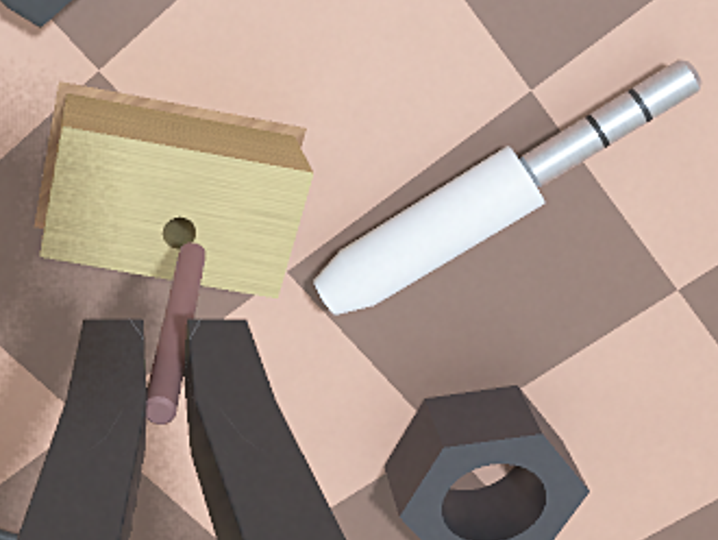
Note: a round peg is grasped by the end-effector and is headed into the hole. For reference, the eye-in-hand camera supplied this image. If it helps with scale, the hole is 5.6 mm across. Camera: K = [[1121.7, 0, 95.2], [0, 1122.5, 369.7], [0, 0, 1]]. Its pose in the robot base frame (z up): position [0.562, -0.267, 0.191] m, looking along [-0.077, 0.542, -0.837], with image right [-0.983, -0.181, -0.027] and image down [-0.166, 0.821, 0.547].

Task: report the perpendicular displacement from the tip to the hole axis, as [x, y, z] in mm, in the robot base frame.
[1.6, 0.2, 0.0]

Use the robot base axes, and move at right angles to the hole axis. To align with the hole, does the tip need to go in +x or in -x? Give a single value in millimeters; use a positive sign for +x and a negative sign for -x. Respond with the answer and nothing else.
2

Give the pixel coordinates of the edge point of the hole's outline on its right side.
(196, 230)

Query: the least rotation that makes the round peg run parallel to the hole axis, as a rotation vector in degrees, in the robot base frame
[7, -8, -1]

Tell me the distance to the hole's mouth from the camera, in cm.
18.8 cm

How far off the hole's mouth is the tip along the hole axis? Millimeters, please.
8 mm

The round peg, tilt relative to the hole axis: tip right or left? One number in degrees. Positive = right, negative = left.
10

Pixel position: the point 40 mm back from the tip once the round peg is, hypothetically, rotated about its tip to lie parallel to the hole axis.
(213, 370)

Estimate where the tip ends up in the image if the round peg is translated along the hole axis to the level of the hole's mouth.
(189, 233)

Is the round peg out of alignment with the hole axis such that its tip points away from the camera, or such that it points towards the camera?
Towards

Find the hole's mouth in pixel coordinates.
(179, 233)

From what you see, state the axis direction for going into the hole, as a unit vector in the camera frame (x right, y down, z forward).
[0.01, -0.47, 0.88]

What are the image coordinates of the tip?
(192, 253)

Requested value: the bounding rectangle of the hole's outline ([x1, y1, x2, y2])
[162, 217, 196, 248]

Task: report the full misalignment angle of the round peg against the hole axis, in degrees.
10°
